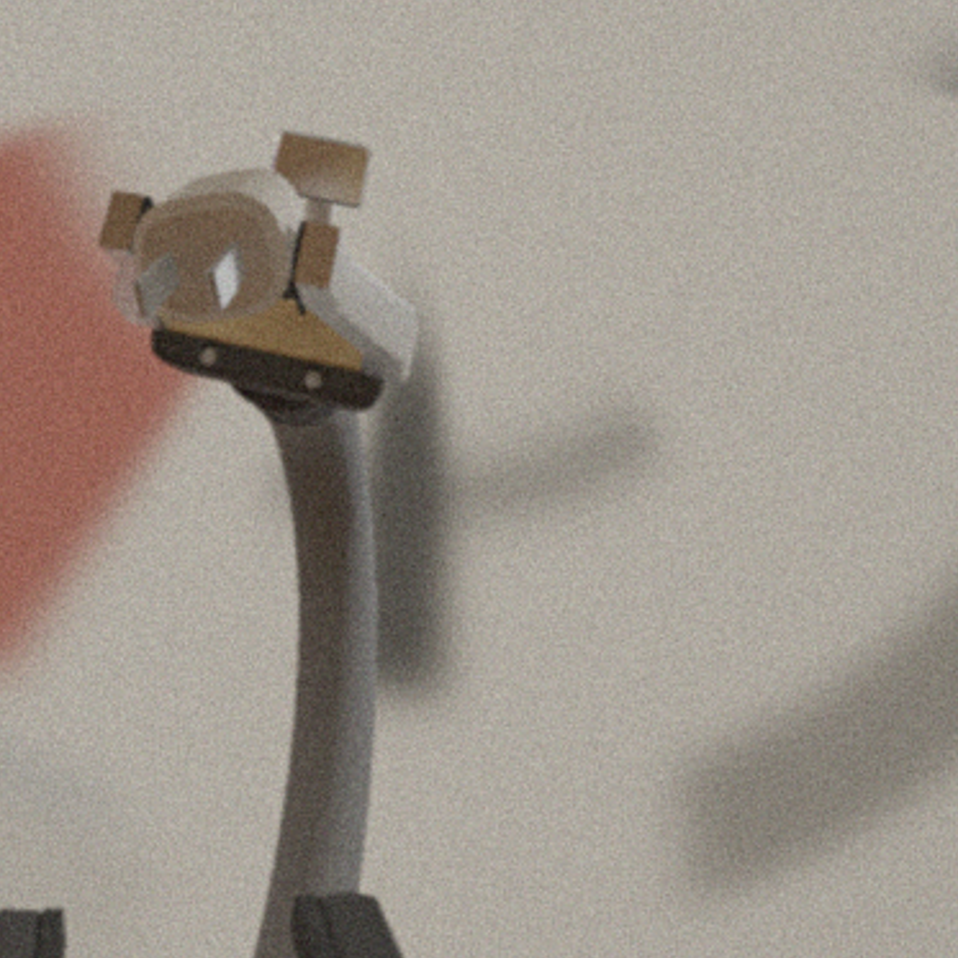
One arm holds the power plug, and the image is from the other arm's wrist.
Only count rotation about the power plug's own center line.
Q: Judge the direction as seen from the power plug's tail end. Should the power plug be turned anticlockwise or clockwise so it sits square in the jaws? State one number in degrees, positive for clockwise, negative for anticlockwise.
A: -18
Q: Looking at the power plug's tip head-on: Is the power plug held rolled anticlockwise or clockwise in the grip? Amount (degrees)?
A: 18° anticlockwise
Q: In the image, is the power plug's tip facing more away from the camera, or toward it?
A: toward
